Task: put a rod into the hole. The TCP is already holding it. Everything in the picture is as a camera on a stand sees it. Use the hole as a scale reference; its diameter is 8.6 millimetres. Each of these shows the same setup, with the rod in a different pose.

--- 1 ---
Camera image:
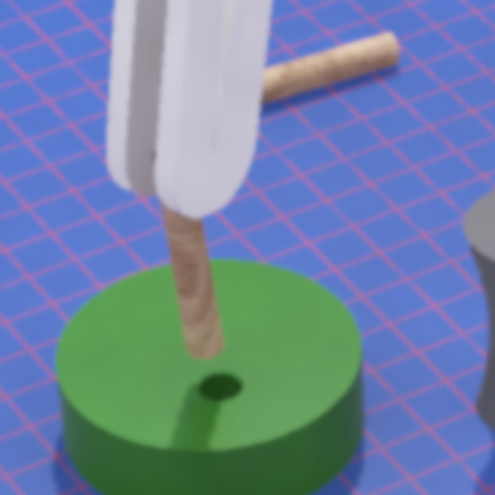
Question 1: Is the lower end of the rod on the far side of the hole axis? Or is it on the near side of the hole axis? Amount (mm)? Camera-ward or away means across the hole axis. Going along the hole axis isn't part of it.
2.8 mm to the far side

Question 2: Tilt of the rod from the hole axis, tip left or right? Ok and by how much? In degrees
4° right

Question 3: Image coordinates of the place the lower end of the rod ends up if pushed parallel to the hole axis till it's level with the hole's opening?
x=207, y=377

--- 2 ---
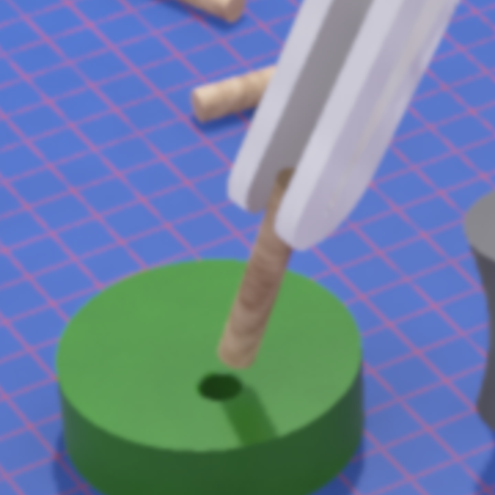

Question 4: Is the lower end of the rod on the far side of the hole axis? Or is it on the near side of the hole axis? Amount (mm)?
0.7 mm to the far side

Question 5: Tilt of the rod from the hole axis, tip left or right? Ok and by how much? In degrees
16° left

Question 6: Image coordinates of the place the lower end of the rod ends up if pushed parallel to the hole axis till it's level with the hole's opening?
x=238, y=382

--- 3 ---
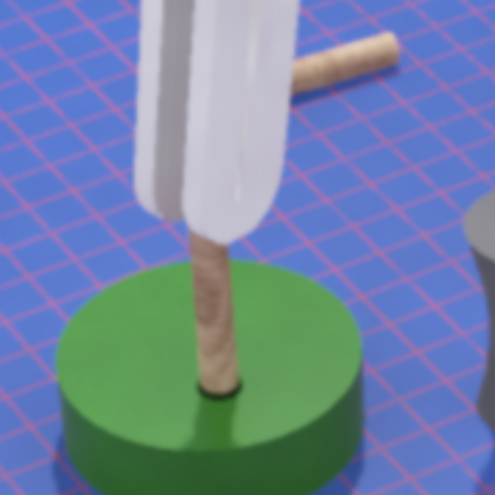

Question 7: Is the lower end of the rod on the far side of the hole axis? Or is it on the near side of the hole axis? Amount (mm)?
0.0 mm

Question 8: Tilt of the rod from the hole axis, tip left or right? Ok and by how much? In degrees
0°

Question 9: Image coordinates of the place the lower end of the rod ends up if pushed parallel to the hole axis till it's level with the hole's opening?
x=220, y=385

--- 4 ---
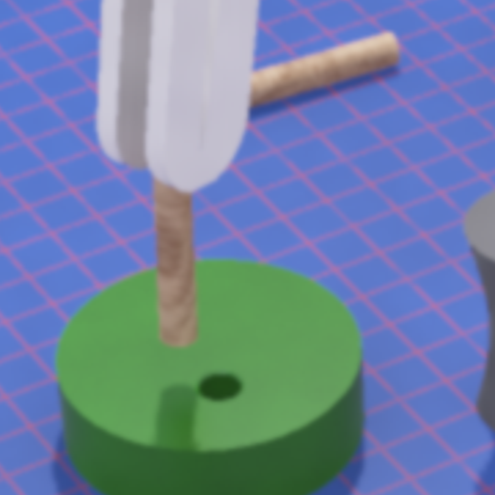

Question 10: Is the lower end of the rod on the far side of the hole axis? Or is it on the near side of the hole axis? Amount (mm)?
3.7 mm to the far side

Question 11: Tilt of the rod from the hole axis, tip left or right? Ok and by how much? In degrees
2° left

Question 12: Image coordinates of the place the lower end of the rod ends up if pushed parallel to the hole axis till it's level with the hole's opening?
x=182, y=376
